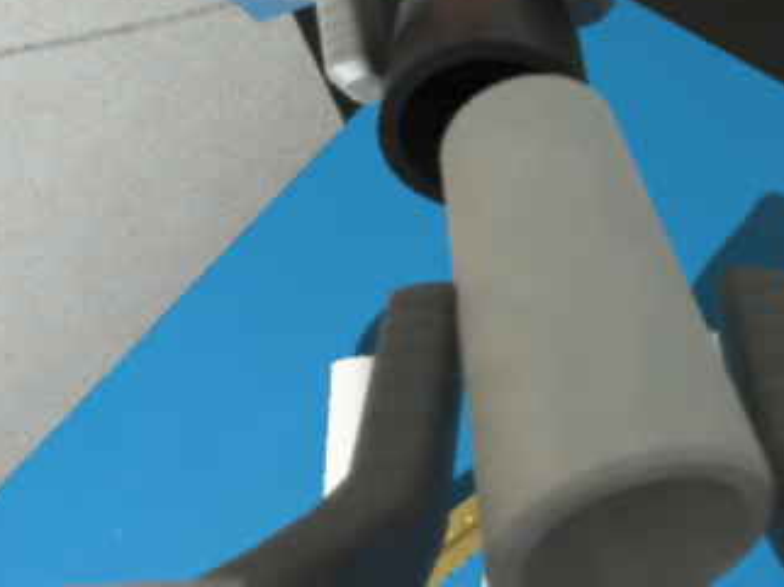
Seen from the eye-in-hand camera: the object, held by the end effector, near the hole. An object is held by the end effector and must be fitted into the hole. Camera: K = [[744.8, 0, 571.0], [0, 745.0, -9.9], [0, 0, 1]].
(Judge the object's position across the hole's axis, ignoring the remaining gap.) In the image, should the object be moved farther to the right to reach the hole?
No
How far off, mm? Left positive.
-5.4 mm
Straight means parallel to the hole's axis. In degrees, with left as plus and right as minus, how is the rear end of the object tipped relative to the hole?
-7°
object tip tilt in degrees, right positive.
-7
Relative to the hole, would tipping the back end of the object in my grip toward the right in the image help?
No
